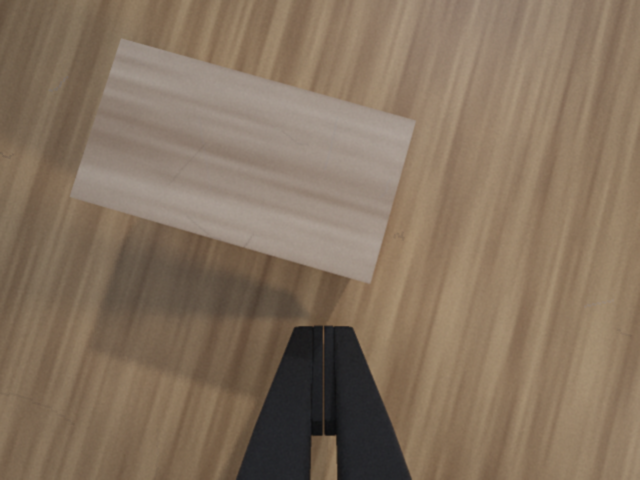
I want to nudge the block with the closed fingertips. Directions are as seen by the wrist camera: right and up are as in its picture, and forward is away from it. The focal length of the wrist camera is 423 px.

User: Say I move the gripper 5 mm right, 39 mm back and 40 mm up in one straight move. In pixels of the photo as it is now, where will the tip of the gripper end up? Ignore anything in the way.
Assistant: [352, 147]

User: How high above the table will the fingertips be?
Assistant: 48 mm

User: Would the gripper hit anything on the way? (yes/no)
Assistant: yes
